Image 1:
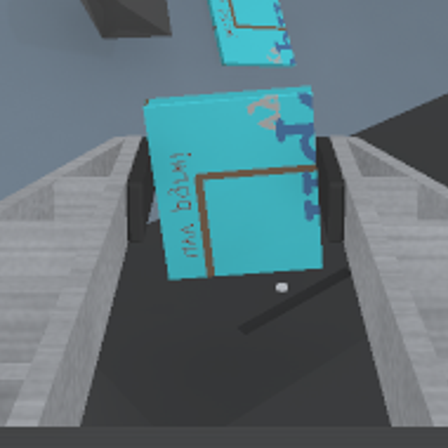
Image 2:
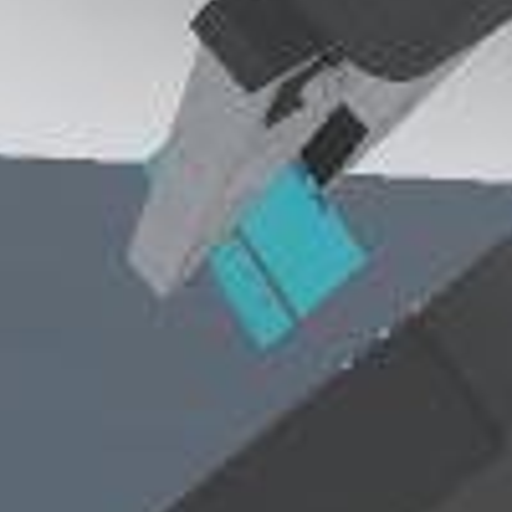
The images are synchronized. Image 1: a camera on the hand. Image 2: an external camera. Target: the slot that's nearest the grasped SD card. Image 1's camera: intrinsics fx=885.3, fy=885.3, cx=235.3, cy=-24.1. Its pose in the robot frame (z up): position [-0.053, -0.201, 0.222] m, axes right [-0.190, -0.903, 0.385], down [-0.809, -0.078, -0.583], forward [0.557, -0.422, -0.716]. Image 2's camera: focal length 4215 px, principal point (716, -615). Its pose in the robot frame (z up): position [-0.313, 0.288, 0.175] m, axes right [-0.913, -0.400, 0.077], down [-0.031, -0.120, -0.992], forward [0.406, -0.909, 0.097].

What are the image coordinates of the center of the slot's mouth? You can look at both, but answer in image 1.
(297, 299)
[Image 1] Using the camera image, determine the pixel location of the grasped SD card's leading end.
(245, 270)
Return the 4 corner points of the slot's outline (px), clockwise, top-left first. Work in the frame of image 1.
(236, 327), (344, 267), (354, 273), (245, 335)
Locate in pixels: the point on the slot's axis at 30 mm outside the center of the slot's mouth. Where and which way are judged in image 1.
(293, 135)
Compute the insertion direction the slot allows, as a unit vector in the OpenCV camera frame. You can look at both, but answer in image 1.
[0.04, 0.96, 0.27]
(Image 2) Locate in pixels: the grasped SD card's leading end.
(315, 304)
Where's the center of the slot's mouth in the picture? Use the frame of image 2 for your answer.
(369, 349)
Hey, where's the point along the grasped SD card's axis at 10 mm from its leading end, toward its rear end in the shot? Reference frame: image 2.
(277, 247)
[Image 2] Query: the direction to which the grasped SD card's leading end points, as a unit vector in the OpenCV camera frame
[0.55, 0.84, 0.00]
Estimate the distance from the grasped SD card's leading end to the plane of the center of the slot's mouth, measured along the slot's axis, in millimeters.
10
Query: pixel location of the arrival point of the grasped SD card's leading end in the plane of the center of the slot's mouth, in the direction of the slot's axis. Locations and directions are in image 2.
(356, 360)
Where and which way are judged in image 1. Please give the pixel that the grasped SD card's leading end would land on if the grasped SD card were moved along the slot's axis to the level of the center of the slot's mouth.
(248, 325)
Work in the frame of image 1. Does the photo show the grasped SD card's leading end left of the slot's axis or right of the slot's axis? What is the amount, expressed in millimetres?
8 mm left
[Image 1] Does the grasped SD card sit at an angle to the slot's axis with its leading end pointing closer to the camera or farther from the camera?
Farther
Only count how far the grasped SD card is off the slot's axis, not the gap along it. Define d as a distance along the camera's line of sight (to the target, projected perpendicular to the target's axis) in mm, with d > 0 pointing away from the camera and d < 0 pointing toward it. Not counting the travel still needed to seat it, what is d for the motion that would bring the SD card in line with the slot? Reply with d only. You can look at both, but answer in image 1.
6
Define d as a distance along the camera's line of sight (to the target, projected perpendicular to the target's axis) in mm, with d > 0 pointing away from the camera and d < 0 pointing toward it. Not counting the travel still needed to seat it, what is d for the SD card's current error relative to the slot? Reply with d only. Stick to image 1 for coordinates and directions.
-6
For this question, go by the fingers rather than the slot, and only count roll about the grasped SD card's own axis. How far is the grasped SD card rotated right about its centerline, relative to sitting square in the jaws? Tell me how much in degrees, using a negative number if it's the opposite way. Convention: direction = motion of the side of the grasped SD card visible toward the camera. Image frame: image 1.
1
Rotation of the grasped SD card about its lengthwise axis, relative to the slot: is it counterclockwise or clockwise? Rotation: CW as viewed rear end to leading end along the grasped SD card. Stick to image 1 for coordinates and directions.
Clockwise
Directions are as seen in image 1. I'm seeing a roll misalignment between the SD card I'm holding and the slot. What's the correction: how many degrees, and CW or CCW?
38° CCW
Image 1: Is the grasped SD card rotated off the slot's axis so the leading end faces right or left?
Right
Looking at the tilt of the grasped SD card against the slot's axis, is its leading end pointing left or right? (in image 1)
Right
